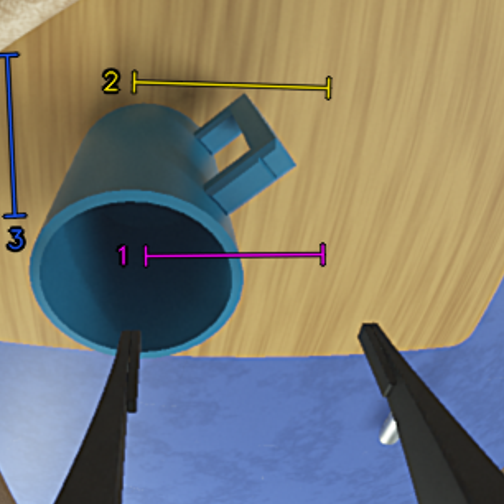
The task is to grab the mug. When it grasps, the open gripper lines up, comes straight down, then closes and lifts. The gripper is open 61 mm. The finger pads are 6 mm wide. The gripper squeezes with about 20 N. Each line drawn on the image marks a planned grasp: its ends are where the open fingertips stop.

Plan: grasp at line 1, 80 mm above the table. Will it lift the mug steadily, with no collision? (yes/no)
yes
